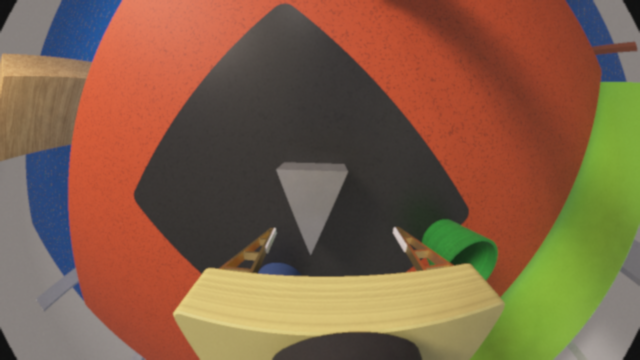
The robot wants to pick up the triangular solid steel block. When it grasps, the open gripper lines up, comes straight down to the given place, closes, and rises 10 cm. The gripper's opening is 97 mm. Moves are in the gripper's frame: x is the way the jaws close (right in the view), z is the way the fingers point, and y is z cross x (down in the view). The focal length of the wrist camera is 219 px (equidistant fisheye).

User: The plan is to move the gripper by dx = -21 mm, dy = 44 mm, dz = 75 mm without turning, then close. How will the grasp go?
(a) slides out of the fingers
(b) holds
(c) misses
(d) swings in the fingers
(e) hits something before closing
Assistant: a

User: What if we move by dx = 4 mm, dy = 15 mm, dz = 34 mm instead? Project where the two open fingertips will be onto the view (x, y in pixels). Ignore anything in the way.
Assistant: (288, 229) and (386, 228)

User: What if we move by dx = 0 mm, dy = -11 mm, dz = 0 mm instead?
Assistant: (275, 219) and (394, 218)
